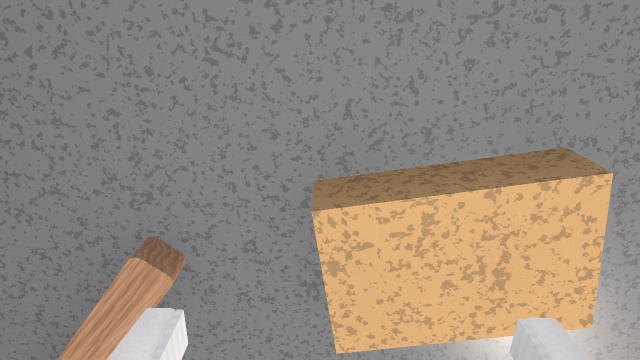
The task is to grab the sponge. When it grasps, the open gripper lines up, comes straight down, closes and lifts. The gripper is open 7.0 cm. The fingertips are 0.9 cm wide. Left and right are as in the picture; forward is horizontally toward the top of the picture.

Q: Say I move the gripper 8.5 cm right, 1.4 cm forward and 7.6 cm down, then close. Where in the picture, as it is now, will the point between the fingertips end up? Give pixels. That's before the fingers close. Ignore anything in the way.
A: (567, 157)

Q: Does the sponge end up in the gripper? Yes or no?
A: No

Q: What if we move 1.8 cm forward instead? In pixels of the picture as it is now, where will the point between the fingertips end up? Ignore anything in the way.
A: (351, 259)

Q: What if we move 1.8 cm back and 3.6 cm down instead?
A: (341, 293)
